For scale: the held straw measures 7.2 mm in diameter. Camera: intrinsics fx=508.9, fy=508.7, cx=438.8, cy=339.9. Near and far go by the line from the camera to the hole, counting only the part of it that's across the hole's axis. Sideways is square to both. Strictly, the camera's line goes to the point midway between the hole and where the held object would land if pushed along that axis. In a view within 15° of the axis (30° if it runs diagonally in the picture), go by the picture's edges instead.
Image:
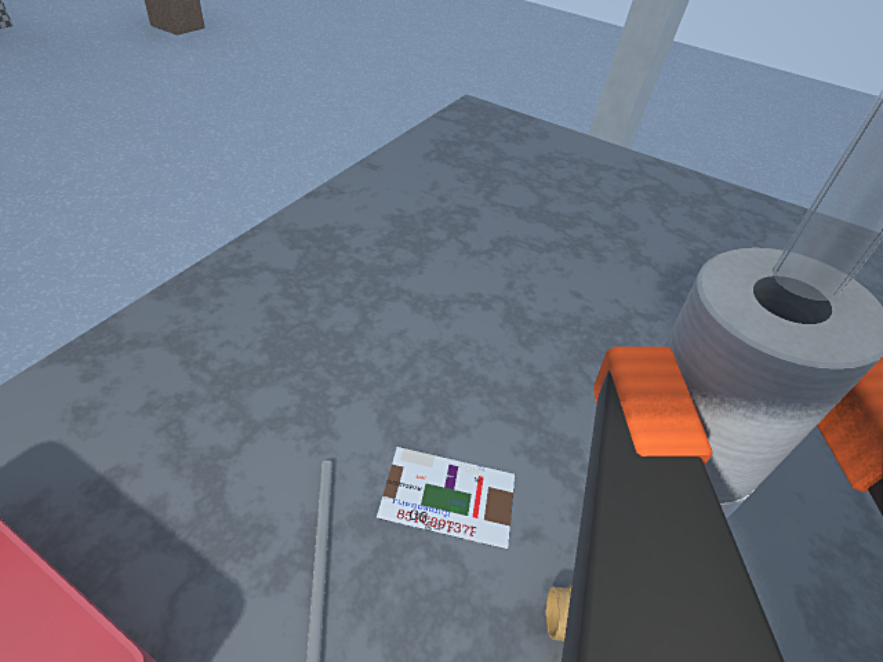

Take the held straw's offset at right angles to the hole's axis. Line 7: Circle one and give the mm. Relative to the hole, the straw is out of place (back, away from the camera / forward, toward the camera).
Back, away from the camera, 1.7 mm
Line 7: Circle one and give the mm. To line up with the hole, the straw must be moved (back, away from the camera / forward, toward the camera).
Forward, toward the camera, 1.7 mm
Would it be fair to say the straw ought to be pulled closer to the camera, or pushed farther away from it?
pulled
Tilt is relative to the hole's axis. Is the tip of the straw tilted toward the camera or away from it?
toward
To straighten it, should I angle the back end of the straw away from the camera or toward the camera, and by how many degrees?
Toward the camera, 2 degrees
